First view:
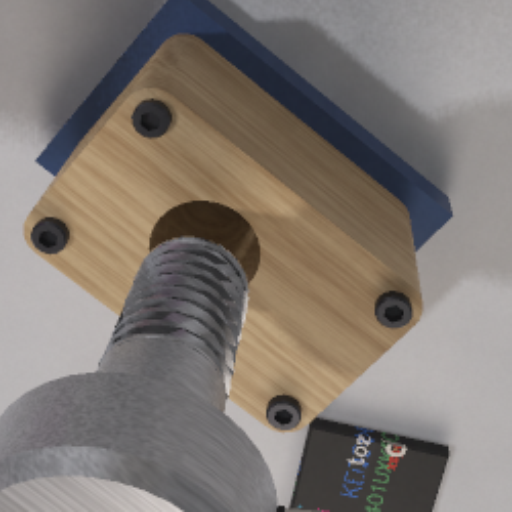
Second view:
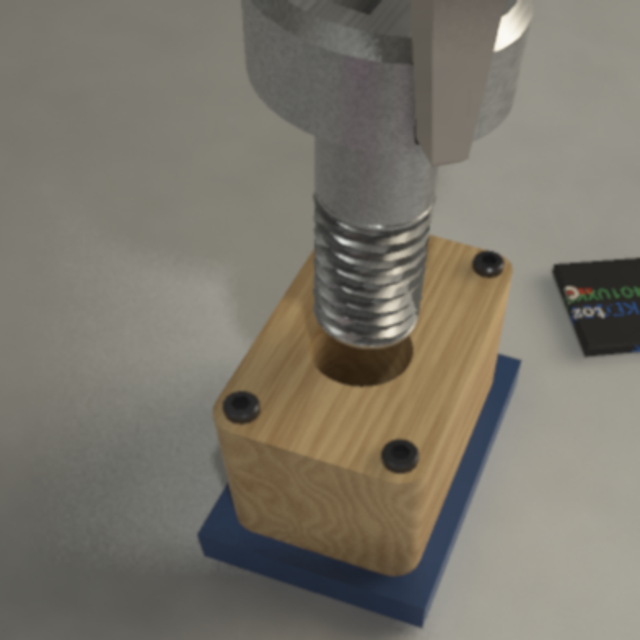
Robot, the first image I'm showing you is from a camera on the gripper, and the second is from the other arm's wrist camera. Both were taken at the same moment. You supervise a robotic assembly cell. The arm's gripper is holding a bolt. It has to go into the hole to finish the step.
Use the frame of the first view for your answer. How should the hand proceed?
Swing the bolt's rear end 3.1 degrees to the near side, pivoting on its tip. Move the bolt 1.0 mm to the near side. Then slide it straight in.
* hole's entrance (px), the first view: x=204, y=251
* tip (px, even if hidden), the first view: x=194, y=282
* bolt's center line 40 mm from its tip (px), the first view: x=135, y=471
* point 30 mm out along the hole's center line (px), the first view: x=173, y=358
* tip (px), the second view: x=366, y=313
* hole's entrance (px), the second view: x=361, y=348
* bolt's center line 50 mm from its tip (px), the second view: x=386, y=22
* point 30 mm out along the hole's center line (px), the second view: x=360, y=211
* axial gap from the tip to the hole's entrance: 8.8 mm
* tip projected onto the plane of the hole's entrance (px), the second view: x=366, y=348
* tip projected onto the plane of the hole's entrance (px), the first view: x=202, y=255
